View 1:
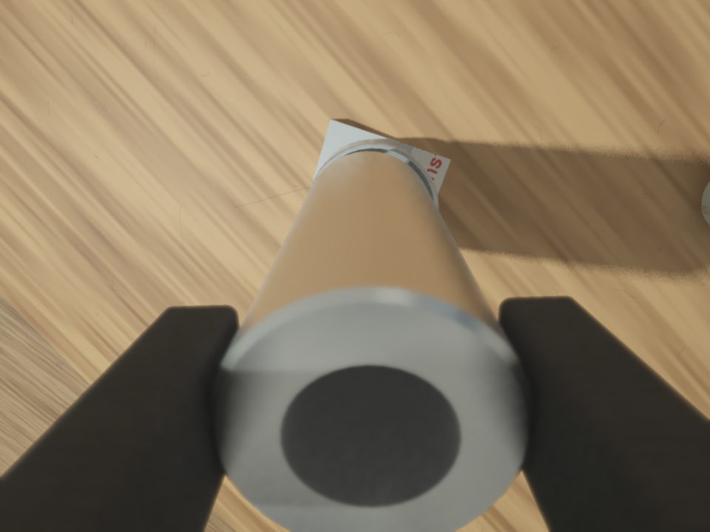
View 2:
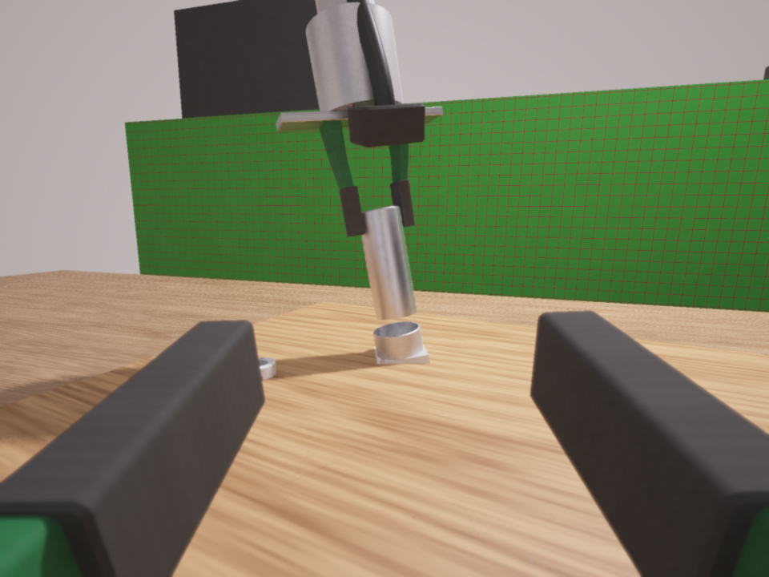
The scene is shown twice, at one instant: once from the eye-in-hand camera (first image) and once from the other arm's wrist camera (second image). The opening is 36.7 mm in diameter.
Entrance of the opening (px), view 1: (372, 211)
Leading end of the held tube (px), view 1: (368, 215)
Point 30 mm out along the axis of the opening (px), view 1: (375, 237)
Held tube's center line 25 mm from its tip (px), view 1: (368, 245)
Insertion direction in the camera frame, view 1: [0.01, -0.31, 0.95]
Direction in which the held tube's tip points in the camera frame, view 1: [0.02, -0.37, 0.93]
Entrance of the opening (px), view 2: (396, 328)
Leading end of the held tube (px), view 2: (396, 314)
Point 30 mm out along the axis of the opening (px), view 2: (390, 293)
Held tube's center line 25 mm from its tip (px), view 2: (391, 284)
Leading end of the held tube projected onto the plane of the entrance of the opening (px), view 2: (398, 328)
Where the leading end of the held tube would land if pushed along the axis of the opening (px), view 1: (367, 206)
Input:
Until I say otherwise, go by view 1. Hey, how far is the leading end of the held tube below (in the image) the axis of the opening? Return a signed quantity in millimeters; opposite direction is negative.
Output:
-2
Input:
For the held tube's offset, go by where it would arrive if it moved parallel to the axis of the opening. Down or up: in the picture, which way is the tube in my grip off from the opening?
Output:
up
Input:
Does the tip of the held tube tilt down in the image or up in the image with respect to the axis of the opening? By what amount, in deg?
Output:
4° up
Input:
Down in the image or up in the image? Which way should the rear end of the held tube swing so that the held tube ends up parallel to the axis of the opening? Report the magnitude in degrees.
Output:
4° up
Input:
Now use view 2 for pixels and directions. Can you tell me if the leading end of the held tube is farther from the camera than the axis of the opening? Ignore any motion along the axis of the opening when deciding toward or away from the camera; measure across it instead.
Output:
No
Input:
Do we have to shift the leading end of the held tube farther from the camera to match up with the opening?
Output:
Yes
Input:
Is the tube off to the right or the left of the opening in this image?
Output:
The right
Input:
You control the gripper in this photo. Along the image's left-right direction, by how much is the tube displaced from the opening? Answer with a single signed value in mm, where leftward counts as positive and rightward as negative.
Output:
-2 mm
